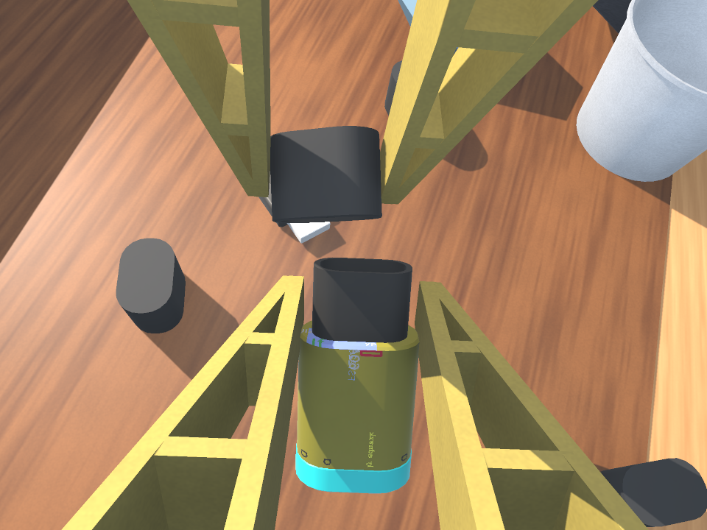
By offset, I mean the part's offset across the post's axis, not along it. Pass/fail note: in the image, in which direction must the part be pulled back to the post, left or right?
Right
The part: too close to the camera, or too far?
Too far
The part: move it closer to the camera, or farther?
Closer
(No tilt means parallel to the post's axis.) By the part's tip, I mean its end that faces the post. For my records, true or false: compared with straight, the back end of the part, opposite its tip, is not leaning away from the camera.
False
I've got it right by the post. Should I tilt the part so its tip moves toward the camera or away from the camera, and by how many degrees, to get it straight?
Tip away from the camera, 14°
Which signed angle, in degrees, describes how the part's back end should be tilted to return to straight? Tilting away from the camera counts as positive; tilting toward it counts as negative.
-14°
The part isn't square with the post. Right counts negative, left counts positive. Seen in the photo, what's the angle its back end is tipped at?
4°
